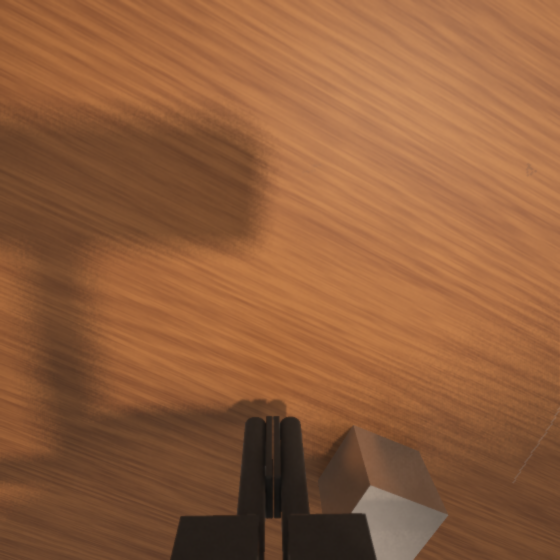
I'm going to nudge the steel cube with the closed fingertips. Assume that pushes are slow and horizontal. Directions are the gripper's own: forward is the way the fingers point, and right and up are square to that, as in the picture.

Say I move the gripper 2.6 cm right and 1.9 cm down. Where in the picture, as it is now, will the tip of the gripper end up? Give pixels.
(356, 483)

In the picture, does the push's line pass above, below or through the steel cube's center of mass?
Through it

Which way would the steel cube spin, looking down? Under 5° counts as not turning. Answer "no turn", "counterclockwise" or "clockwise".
no turn
